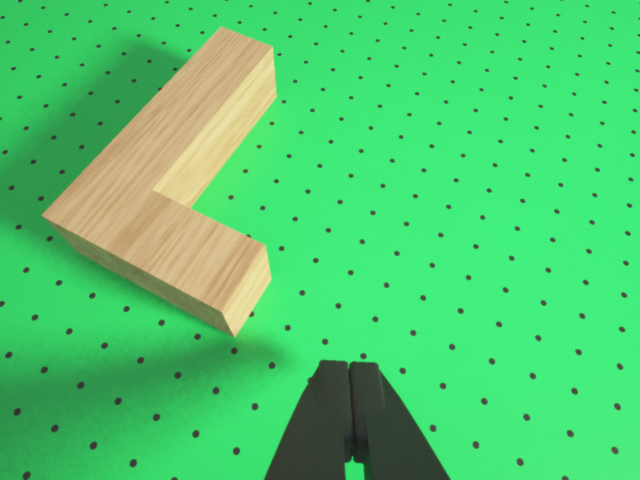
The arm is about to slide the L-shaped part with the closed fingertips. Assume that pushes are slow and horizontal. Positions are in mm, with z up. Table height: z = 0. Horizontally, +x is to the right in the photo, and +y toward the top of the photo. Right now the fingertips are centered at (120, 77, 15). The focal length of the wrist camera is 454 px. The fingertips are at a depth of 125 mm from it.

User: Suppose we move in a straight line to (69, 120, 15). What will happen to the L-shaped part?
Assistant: It slides, and turns clockwise by about 15° (seen from above).
